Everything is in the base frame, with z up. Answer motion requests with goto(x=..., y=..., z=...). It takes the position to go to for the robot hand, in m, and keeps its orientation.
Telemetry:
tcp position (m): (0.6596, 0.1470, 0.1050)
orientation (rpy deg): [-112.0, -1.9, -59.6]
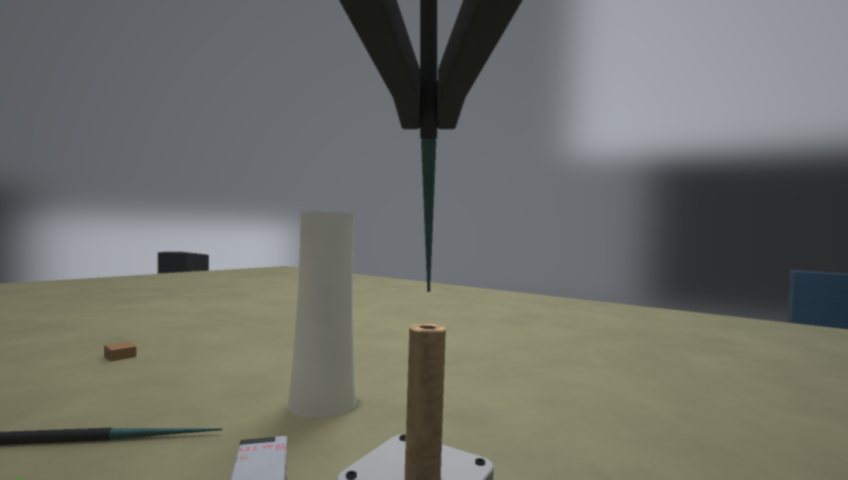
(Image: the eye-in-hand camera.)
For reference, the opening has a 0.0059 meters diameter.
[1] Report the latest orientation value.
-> [-112.0, -1.9, -59.6]
